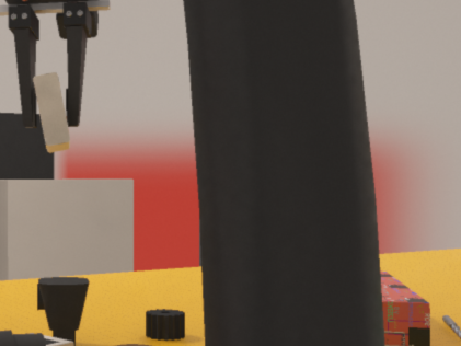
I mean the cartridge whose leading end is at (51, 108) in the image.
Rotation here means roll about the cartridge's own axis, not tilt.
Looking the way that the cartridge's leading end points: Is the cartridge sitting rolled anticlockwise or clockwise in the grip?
Clockwise
